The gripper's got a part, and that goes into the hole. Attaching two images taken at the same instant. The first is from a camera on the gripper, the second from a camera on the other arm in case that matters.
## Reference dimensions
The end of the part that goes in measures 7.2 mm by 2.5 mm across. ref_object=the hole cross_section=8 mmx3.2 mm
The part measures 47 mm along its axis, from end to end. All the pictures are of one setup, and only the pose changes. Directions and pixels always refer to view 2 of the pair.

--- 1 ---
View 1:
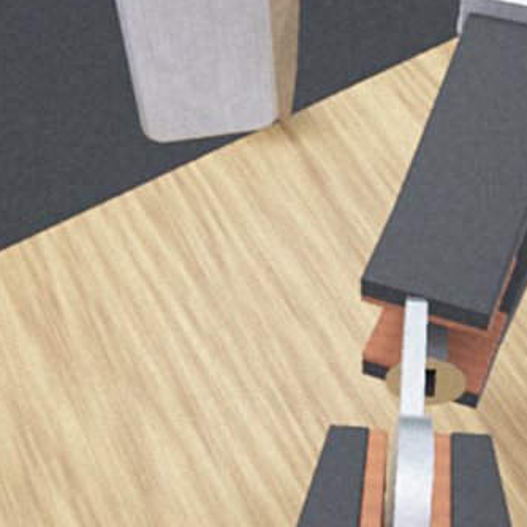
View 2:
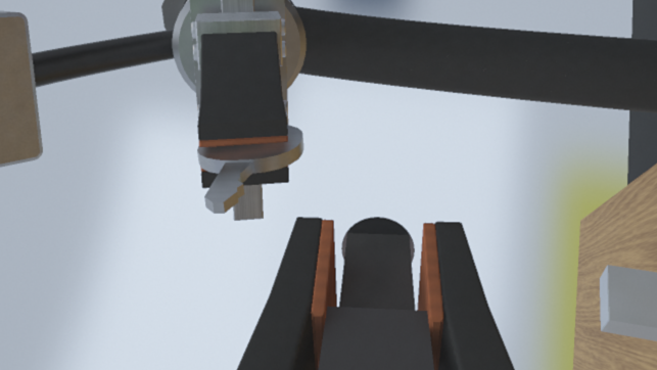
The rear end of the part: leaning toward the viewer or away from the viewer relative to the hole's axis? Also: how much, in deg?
0°
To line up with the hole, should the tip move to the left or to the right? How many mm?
Right, 31.3 mm
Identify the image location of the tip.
(218, 208)
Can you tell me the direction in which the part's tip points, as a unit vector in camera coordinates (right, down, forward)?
[-0.08, 0.28, -0.96]

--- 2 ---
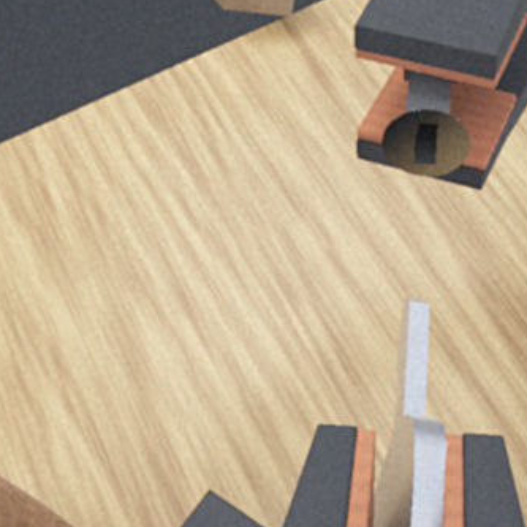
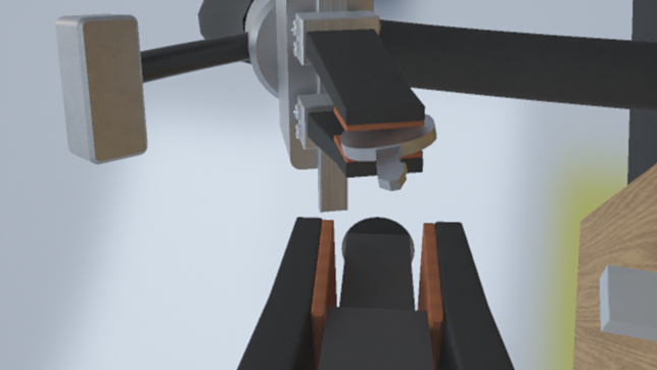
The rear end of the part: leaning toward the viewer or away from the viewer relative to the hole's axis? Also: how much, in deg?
Away, 1°
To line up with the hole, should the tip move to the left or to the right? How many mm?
Left, 3.6 mm
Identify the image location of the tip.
(394, 185)
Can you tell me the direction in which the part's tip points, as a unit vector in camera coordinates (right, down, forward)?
[-0.06, 0.27, -0.96]

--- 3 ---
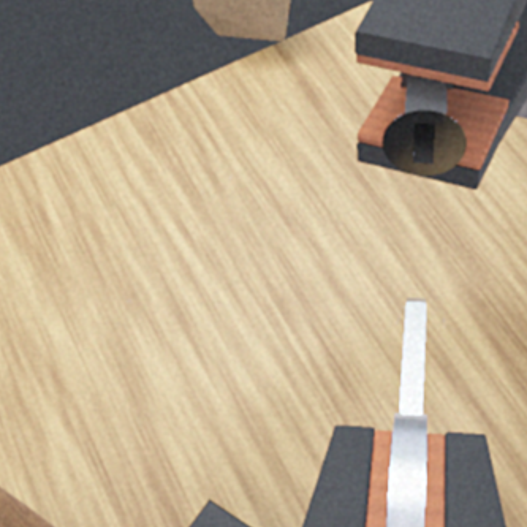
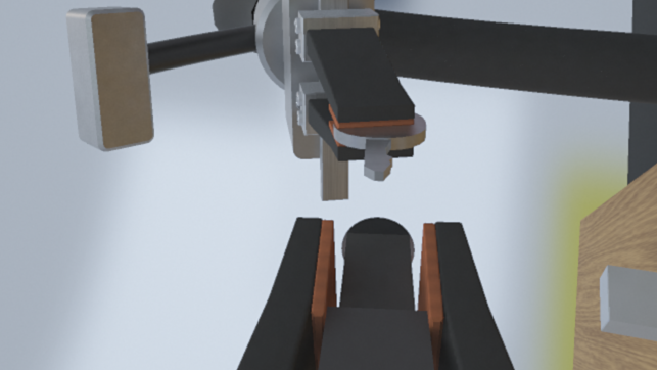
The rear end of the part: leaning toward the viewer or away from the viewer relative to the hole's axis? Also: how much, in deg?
0°
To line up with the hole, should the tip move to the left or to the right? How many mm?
0.0 mm
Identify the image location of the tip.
(379, 176)
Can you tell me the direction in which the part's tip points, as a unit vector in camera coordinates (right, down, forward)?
[-0.09, 0.28, -0.96]
